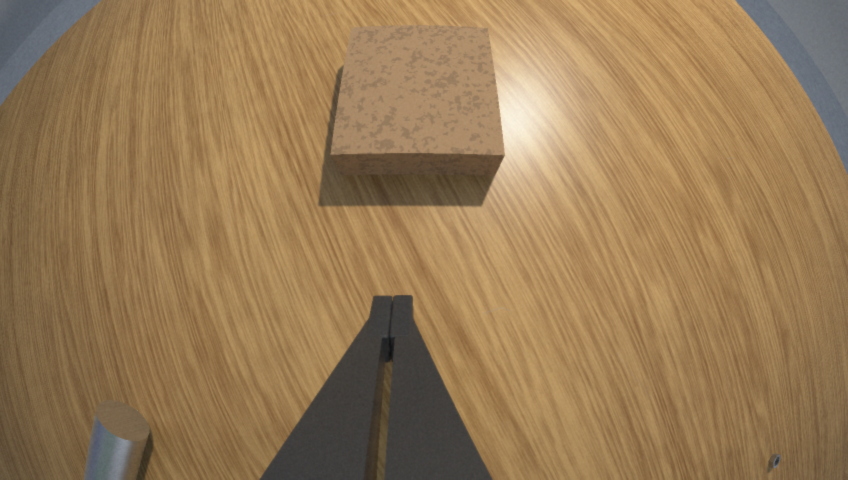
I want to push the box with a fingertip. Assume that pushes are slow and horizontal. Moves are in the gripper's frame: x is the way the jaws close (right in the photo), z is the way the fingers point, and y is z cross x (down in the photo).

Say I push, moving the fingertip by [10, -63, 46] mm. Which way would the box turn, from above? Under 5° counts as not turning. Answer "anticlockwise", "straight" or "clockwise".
straight

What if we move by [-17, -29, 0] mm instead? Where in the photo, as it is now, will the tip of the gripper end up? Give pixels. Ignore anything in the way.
[340, 238]

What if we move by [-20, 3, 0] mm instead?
[344, 314]

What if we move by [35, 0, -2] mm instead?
[485, 306]

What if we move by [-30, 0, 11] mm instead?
[325, 293]

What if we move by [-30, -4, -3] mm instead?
[315, 302]
